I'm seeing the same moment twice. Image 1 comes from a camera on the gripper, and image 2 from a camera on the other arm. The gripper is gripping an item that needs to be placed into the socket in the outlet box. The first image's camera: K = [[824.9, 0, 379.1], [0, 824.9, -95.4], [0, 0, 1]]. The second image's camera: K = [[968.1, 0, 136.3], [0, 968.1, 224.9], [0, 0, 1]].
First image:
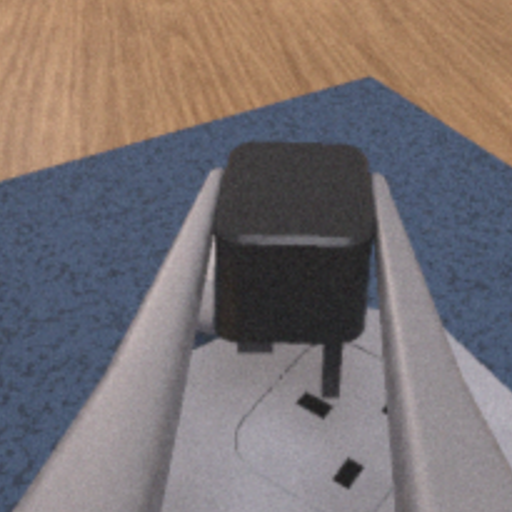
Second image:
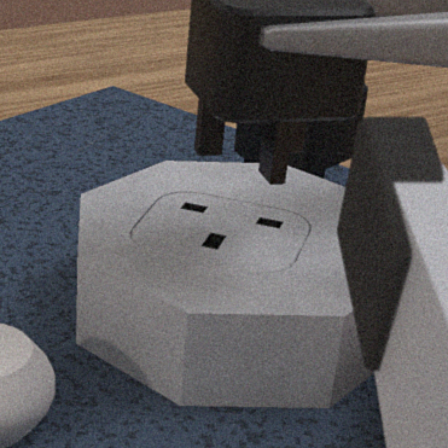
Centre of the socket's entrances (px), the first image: [339, 419]
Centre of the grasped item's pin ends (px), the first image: [288, 349]
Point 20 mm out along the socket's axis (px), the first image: [344, 351]
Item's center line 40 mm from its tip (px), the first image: [296, 199]
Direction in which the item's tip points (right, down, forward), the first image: [-0.07, 0.96, 0.26]
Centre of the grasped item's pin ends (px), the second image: [260, 166]
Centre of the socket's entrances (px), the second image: [221, 229]
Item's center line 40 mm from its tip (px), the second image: [280, 7]
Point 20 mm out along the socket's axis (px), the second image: [228, 161]
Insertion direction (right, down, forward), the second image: [-0.04, 0.89, 0.46]
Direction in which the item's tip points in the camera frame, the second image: [-0.06, 0.89, 0.45]
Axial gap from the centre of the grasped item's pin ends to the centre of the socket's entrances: 24.1 mm
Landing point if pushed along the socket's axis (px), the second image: [251, 251]
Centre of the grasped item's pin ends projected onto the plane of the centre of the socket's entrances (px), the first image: [284, 433]
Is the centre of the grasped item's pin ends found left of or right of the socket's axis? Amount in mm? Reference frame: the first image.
Left, 13.1 mm
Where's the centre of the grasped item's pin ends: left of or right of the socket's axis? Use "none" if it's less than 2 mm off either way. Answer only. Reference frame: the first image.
Left
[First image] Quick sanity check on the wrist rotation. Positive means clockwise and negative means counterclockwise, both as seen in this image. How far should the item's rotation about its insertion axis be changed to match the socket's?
34.1°
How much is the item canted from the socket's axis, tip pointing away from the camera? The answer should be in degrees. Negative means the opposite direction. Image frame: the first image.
0.9
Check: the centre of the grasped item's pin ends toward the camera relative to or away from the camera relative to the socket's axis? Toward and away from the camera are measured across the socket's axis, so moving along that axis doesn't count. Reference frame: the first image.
Toward
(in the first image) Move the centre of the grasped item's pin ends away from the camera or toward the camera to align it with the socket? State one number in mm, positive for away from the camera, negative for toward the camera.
4.3
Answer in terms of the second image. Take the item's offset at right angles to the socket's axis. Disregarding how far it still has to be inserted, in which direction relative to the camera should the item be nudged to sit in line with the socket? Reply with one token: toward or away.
away
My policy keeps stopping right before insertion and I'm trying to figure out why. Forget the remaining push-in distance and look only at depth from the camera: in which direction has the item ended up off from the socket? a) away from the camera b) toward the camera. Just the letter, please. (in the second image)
b
